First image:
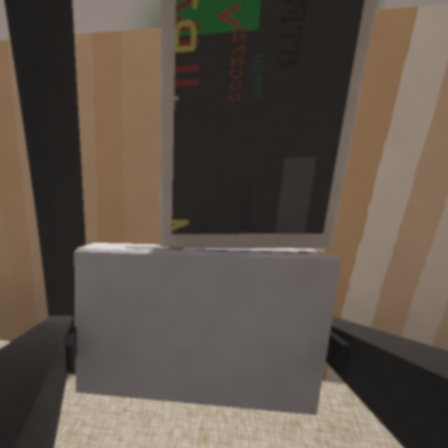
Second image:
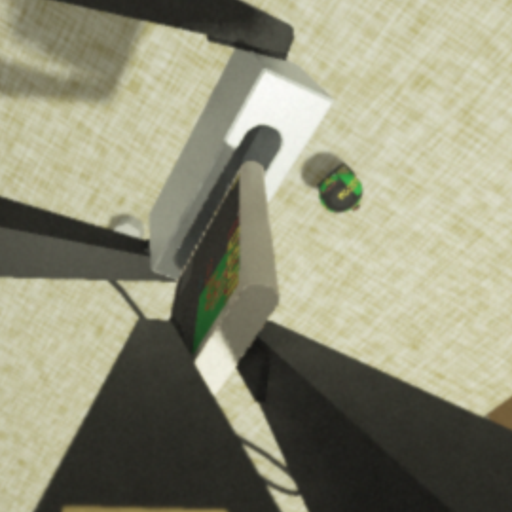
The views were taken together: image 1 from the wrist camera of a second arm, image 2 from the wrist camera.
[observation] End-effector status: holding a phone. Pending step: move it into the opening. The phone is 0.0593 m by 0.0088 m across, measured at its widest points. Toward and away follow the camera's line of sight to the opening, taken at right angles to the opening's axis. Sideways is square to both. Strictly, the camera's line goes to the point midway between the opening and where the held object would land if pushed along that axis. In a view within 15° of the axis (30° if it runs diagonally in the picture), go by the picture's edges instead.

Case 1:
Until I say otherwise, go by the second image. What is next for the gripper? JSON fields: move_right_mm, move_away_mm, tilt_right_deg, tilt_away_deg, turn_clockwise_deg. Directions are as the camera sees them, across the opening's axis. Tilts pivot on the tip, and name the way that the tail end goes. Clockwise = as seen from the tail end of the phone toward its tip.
{"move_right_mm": 5.3, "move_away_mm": -8.8, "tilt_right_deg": 7, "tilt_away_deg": 8, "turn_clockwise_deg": 1}
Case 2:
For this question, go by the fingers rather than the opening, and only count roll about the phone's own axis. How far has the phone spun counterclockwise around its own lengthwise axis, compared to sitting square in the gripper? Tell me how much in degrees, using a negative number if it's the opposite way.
-21
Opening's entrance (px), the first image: [213, 249]
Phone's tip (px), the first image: [242, 245]
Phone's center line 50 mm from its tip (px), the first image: [257, 86]
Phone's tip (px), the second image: [217, 230]
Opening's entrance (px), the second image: [225, 205]
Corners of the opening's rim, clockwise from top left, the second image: [253, 119], [289, 135], [201, 277], [169, 265]
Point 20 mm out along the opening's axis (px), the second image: [232, 228]
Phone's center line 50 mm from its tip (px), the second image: [212, 286]
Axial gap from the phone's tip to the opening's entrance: 1.6 mm
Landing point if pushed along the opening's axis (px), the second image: [216, 228]
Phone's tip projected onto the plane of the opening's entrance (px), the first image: [241, 249]
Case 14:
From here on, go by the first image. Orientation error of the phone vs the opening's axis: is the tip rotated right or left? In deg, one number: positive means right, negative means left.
0
